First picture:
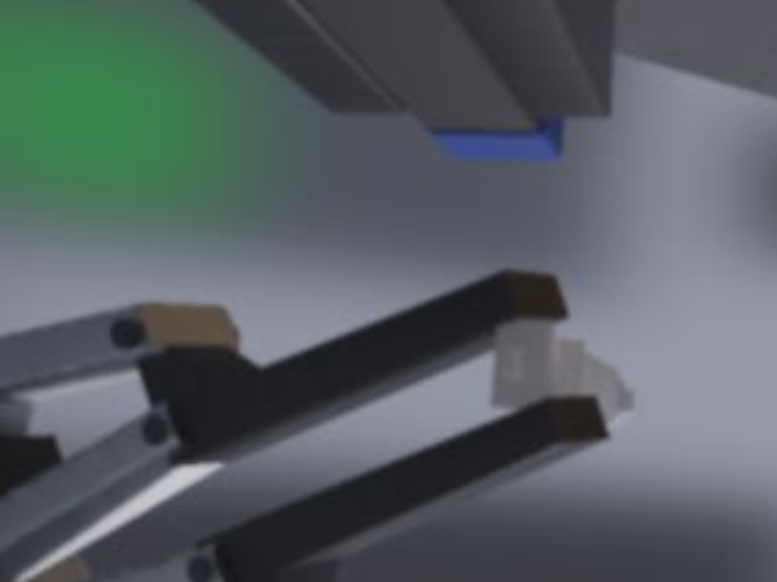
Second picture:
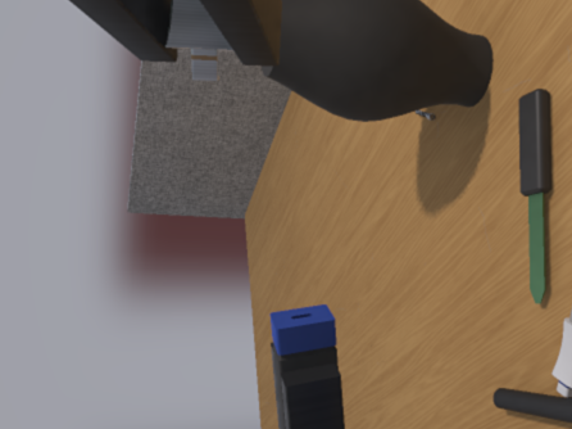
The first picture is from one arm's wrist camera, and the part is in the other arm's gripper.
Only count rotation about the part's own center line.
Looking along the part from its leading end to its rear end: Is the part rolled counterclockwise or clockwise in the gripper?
Clockwise
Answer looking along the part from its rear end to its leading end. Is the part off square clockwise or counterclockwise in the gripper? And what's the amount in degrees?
23.5° counterclockwise
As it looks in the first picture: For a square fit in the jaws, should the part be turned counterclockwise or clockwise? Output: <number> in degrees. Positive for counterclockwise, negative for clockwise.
23.5
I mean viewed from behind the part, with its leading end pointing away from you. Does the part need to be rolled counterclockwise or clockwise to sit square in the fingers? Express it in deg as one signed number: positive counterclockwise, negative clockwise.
-23.5
